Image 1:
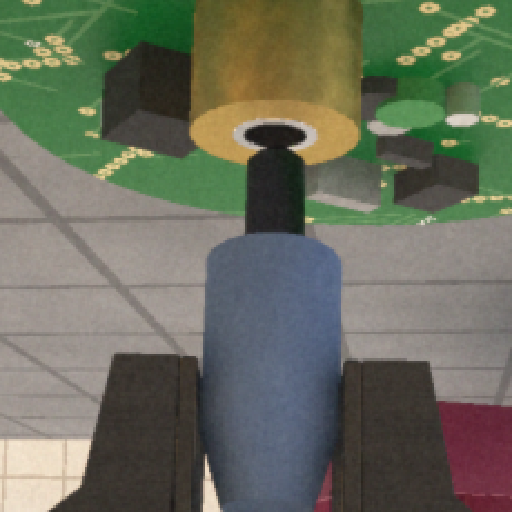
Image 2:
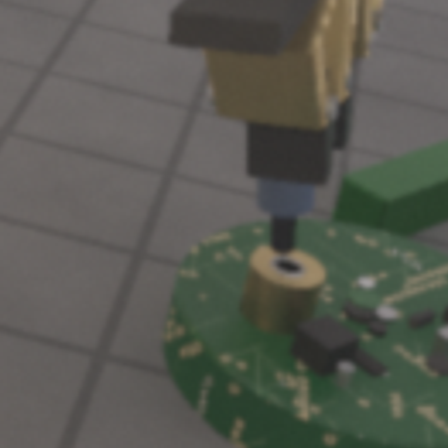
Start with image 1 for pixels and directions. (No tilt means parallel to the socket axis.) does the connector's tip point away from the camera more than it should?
yes
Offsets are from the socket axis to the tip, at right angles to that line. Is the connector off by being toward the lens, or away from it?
Toward the lens, 2.0 mm.
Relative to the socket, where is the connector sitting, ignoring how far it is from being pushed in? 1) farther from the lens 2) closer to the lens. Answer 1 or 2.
2
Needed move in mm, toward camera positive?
-2.0 mm
